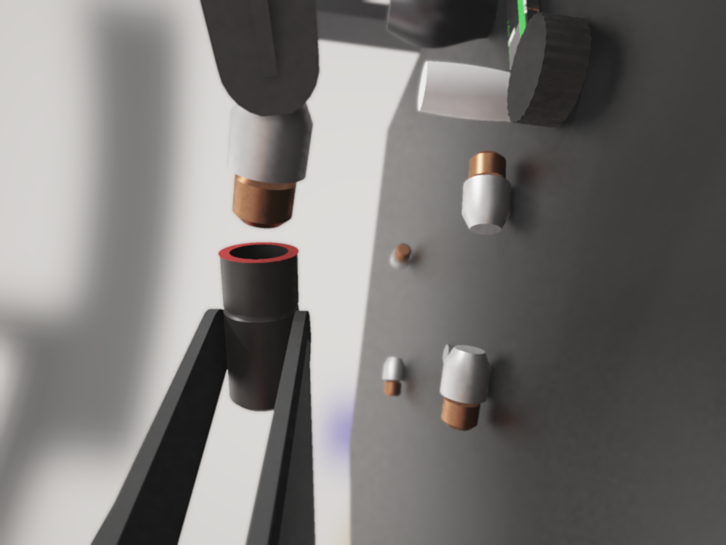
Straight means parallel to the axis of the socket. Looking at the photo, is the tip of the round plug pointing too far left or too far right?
It's pointing too far left.
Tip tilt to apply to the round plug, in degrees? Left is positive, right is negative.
-8°
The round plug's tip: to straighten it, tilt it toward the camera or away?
Toward, by 11°.
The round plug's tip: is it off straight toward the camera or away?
Away, by 11°.
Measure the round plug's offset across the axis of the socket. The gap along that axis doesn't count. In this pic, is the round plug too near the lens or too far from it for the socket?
Too near
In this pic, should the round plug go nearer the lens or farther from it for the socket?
Farther
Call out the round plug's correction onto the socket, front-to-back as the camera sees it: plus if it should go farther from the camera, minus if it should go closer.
+1.8 mm
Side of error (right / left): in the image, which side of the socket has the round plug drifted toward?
Right
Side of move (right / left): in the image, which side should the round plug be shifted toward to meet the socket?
Left
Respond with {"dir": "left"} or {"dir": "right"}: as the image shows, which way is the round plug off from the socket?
{"dir": "right"}
